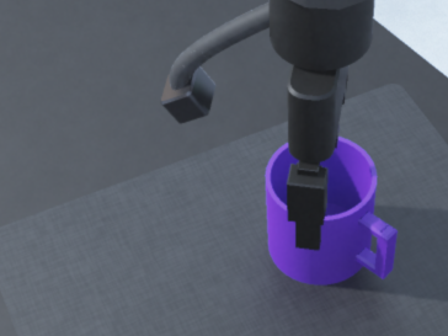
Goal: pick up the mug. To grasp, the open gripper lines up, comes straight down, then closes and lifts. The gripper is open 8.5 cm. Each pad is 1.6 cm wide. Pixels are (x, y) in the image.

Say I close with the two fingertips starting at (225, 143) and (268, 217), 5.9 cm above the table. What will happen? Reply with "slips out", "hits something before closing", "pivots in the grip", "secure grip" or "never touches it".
hits something before closing
